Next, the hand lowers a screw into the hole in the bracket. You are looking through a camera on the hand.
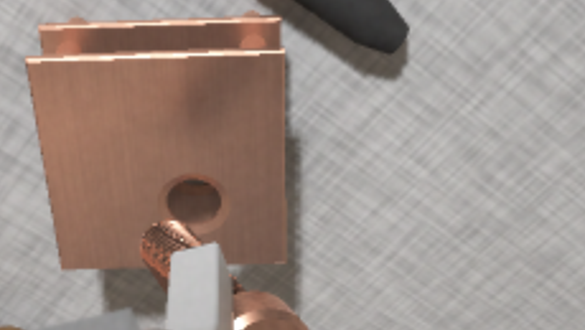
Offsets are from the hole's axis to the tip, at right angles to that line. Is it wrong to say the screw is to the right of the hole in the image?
Yes
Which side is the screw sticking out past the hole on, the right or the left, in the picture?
left
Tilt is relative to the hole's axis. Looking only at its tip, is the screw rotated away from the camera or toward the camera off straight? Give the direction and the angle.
Away from the camera, 15°
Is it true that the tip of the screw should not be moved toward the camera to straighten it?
No
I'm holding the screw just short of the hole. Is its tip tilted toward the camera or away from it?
Away from the camera.
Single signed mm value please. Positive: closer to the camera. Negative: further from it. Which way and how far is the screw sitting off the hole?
7.5
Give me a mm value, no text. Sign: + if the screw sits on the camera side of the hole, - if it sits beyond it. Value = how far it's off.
7.5
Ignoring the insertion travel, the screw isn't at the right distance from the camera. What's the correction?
Move it farther from the camera.
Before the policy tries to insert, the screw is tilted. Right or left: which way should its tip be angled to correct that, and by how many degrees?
Right, 18 degrees
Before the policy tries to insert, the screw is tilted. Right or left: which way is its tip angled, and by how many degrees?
Left, 18 degrees
